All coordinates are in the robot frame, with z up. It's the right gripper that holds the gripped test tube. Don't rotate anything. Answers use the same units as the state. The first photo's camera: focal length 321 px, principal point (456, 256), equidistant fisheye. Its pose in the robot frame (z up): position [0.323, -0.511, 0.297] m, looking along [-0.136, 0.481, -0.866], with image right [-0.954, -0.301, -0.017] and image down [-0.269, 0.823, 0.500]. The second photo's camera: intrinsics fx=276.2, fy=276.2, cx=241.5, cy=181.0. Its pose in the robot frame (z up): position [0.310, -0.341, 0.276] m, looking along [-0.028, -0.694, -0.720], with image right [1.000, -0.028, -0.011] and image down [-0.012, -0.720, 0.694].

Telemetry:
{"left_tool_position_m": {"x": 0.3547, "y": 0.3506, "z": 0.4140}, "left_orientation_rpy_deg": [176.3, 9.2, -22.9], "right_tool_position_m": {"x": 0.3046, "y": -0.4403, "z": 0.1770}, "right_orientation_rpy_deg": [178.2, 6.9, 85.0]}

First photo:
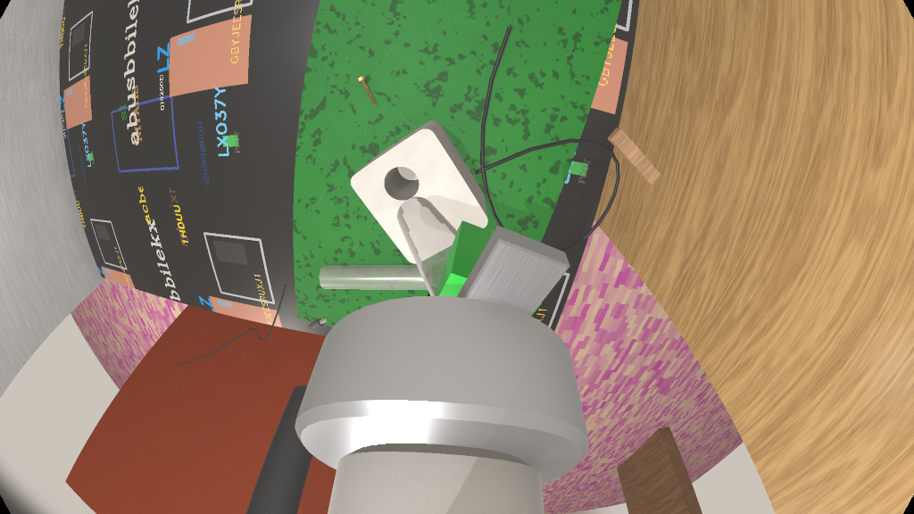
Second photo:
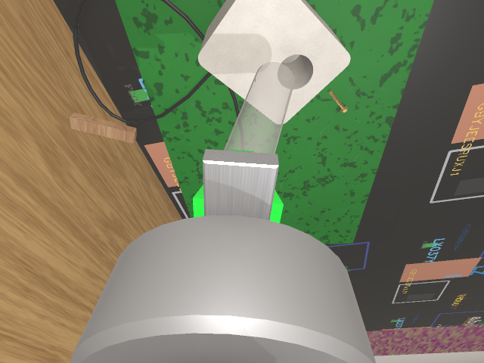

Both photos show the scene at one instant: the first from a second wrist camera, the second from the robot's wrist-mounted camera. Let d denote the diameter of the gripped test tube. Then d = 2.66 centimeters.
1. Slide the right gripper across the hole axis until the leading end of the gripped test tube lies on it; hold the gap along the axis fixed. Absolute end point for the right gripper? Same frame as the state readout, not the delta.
{"x": 0.3229, "y": -0.4488, "z": 0.1770}
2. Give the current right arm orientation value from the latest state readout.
[178.2, 6.9, 85.0]
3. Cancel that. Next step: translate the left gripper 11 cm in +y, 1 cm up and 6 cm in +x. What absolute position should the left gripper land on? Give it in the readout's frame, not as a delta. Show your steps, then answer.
Now at {"x": 0.3547, "y": 0.3506, "z": 0.4140}
Move by {"x": 0.0600, "y": 0.1100, "z": 0.0100}
x: 0.3547 + 0.0600 = 0.4147
y: 0.3506 + 0.1100 = 0.4606
z: 0.4140 + 0.0100 = 0.4240
Answer: {"x": 0.4147, "y": 0.4606, "z": 0.4240}
